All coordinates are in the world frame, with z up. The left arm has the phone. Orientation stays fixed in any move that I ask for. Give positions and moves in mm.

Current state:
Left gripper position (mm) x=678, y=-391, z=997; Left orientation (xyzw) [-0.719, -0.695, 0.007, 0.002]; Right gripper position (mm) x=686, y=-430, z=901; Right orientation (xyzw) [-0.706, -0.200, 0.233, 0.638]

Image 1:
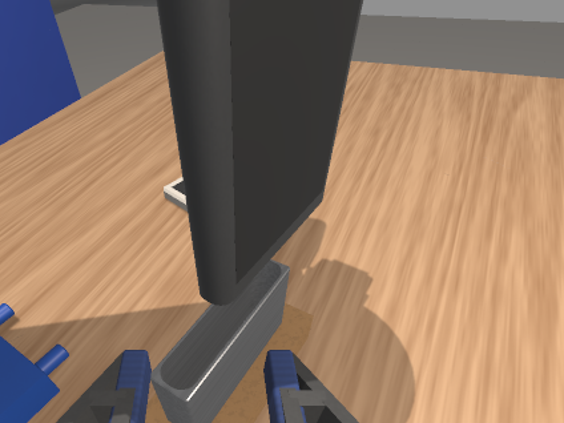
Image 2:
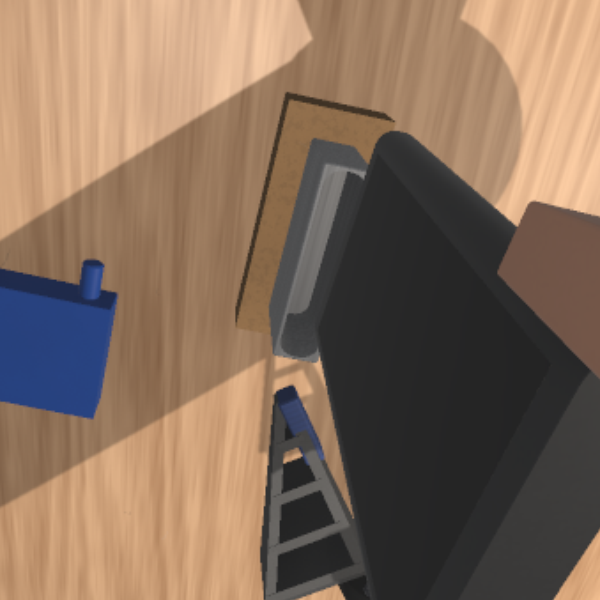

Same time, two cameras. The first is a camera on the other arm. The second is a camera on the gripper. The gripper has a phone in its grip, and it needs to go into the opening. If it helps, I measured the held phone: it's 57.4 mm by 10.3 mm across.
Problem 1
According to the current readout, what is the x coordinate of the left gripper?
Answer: 678
